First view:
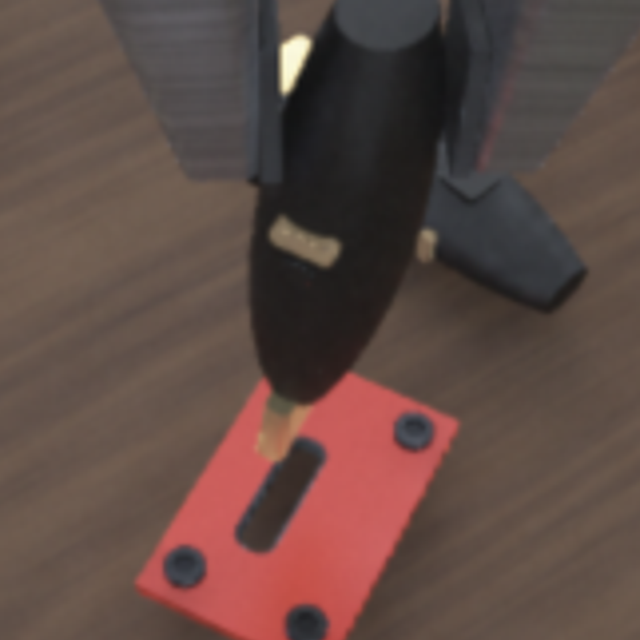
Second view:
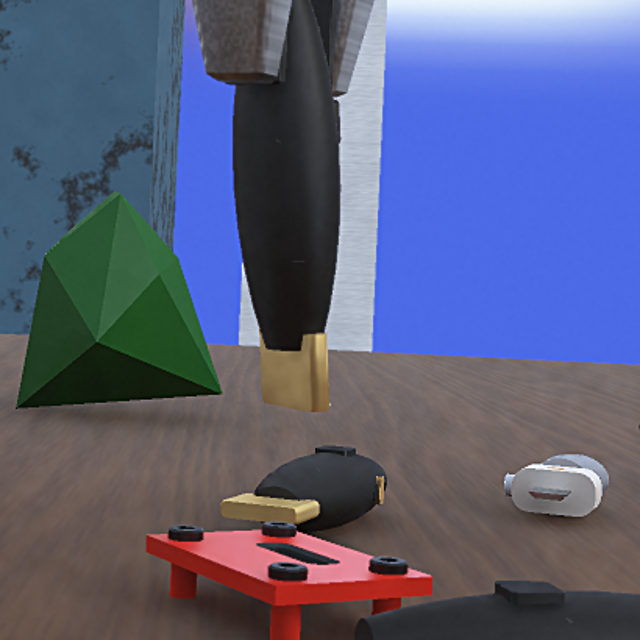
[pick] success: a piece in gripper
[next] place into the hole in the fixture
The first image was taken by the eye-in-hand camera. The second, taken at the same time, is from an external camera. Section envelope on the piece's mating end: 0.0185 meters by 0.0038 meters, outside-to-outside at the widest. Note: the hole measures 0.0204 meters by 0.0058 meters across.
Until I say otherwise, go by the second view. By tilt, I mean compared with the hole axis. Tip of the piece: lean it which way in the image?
Left
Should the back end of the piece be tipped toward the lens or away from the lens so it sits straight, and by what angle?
Away from the lens, 3°
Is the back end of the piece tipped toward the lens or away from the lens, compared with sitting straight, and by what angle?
Toward the lens, 3°
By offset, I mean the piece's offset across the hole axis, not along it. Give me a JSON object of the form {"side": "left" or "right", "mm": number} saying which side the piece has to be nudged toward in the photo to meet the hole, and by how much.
{"side": "right", "mm": 2}
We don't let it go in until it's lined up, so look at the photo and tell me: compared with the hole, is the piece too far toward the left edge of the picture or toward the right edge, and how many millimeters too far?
Toward the left edge, 2 mm
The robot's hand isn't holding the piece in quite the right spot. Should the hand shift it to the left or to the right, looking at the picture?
It should shift it to the right.
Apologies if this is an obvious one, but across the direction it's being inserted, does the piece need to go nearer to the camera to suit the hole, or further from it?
further
